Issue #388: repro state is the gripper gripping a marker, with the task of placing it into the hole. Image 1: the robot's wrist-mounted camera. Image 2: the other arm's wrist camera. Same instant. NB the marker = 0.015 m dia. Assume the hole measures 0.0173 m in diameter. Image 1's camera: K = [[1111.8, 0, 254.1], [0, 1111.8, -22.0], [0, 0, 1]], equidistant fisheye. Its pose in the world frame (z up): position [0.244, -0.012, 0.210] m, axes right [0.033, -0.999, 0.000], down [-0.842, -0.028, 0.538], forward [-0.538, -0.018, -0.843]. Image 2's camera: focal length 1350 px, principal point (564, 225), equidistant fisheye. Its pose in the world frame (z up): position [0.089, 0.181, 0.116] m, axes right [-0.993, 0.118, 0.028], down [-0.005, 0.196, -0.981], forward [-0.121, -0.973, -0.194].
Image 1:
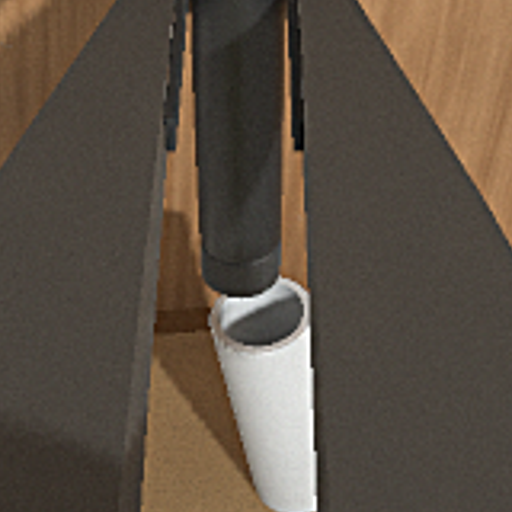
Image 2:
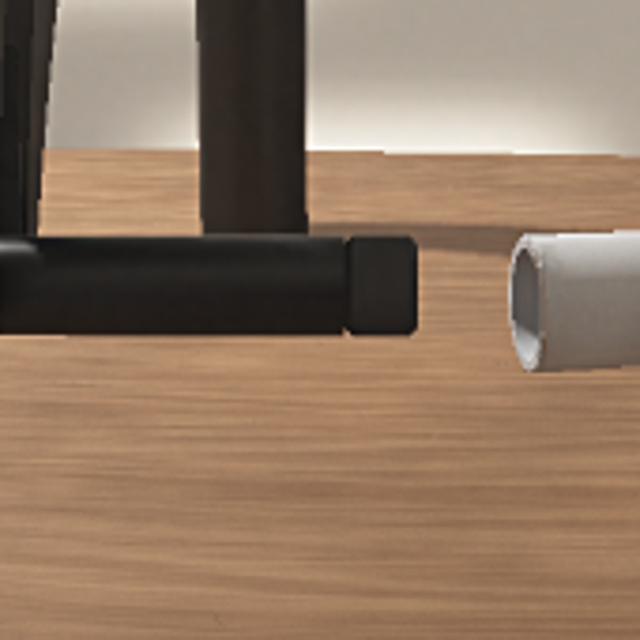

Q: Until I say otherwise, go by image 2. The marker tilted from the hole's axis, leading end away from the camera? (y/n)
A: no
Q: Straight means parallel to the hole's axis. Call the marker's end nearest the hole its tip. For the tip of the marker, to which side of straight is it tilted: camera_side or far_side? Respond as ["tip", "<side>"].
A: ["tip", "camera_side"]
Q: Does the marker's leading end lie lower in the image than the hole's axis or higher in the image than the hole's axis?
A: higher
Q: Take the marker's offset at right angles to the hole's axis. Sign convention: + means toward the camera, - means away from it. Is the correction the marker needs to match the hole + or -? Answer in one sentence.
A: The correction is -.
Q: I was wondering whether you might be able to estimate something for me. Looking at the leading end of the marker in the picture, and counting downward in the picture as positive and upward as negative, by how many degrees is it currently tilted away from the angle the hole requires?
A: +2°
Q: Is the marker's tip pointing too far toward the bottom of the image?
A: Yes
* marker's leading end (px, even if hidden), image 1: (240, 272)
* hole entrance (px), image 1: (261, 313)
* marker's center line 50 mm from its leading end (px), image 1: (238, 61)
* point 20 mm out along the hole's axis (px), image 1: (246, 246)
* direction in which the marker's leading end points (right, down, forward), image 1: [0.00, 0.84, 0.54]
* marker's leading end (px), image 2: (416, 286)
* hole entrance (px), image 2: (525, 304)
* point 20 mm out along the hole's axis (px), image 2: (397, 310)
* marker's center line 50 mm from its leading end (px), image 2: (85, 285)
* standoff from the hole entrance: 1.7 cm
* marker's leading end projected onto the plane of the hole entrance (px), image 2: (528, 281)
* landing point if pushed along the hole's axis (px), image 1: (254, 329)
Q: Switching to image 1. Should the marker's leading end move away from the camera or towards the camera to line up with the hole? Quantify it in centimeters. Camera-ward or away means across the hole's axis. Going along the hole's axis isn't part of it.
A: away, 0.4 cm
